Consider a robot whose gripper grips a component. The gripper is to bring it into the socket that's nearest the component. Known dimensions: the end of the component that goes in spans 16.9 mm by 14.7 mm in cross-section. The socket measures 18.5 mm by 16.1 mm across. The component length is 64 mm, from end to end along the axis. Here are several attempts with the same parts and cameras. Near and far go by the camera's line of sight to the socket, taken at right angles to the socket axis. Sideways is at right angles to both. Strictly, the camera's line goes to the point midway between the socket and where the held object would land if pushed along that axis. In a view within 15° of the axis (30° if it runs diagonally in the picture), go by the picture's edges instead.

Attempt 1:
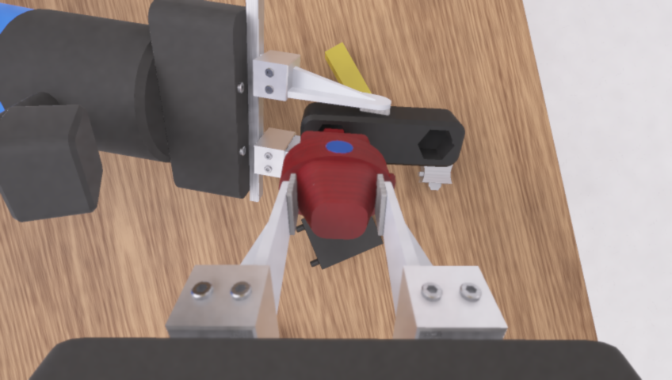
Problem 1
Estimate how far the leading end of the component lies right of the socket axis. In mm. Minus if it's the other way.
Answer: +1

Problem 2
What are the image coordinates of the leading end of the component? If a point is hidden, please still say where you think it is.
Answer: (332,140)

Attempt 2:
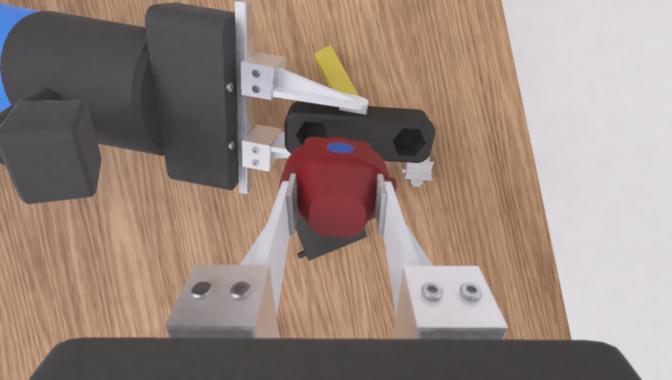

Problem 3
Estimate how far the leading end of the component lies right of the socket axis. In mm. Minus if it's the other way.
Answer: +13

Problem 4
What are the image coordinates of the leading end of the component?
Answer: (336,149)

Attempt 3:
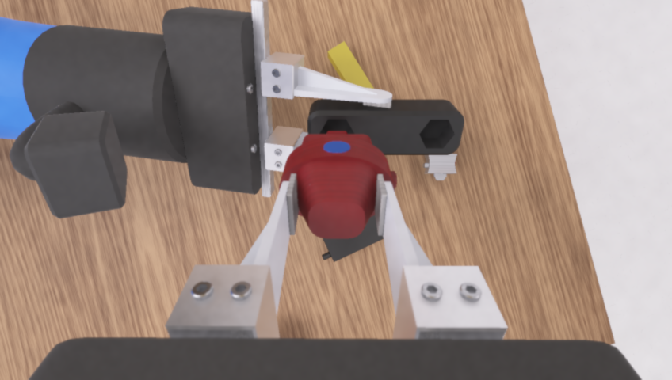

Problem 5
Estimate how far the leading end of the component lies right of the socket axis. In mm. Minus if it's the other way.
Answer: 0

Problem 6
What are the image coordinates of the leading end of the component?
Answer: (336,142)

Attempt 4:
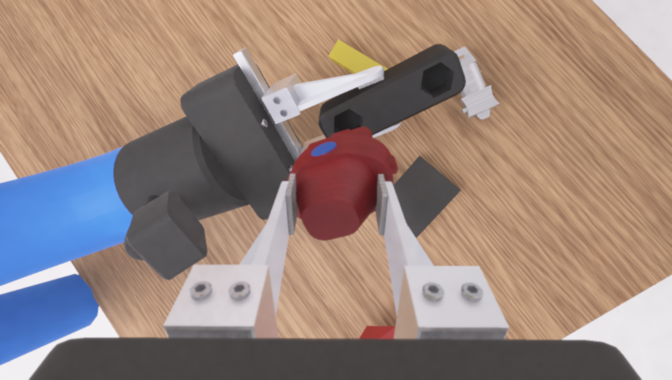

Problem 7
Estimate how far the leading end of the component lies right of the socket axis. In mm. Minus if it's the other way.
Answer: -2

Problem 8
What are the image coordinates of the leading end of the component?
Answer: (346,142)

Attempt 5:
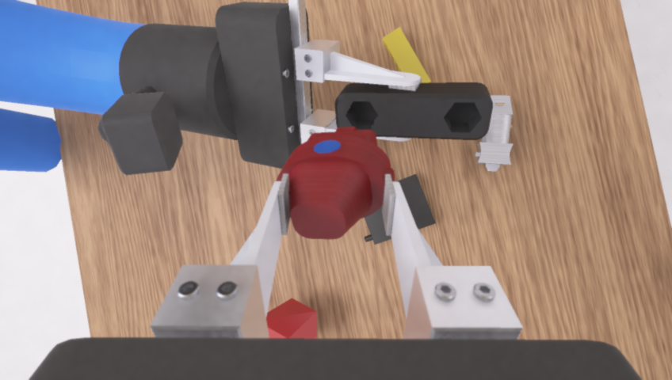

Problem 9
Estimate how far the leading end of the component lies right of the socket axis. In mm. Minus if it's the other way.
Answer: -1

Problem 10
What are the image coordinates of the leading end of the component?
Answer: (349,138)

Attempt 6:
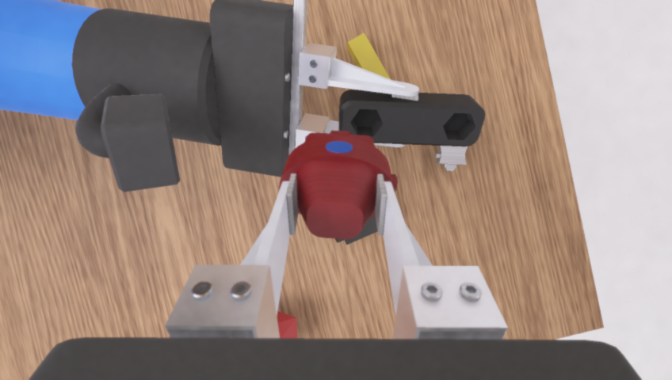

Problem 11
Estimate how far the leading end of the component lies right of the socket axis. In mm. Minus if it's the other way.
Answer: -15

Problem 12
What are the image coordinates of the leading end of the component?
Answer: (339,142)

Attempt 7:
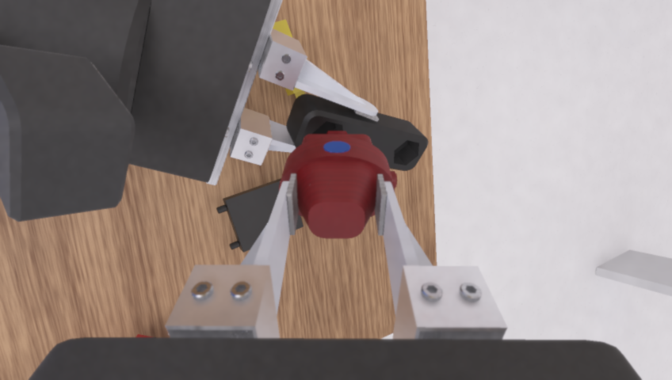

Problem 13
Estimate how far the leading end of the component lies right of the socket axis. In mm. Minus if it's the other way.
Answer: +2

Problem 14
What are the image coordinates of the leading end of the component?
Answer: (336,142)

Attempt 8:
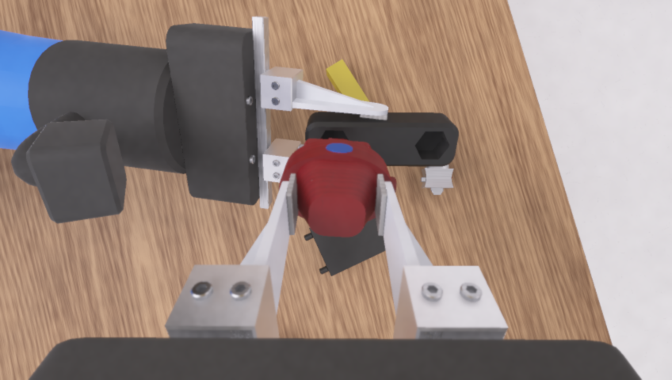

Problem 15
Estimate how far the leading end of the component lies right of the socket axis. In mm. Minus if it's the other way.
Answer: +1

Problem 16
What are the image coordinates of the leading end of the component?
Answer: (336,150)
